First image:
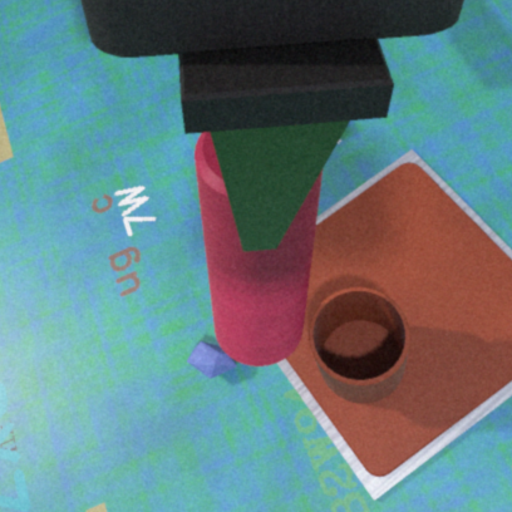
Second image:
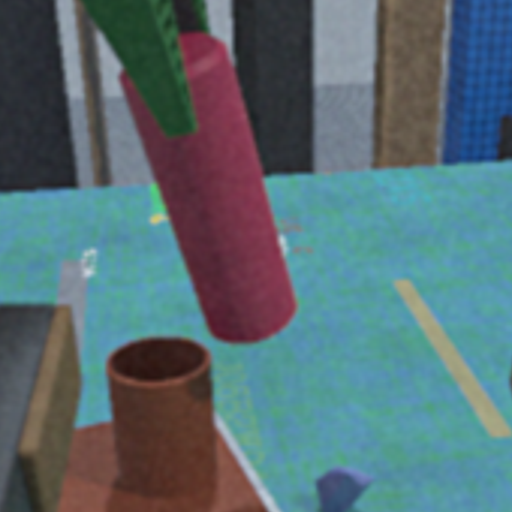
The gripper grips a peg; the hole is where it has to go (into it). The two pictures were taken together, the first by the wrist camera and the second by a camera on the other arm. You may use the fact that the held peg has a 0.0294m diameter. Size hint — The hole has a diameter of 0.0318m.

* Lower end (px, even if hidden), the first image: [258, 327]
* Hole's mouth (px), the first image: [358, 334]
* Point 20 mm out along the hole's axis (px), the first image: [357, 319]
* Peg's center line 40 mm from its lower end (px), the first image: [258, 261]
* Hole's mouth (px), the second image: [158, 358]
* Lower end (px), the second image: [253, 319]
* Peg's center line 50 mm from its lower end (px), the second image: [209, 179]
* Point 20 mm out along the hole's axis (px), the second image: [153, 303]
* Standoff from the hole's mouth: 17 mm
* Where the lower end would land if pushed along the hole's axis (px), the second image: [254, 367]
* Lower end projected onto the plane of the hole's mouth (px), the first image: [266, 340]
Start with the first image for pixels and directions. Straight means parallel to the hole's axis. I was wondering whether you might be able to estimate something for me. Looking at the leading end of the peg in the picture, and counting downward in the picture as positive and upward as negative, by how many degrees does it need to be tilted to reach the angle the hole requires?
-13°
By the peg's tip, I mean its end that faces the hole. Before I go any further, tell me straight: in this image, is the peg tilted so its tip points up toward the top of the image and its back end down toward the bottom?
No
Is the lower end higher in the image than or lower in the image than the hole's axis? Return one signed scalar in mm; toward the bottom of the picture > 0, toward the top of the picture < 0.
1
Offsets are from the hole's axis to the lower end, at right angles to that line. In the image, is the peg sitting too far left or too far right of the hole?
Left
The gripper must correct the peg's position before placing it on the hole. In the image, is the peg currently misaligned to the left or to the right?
To the left
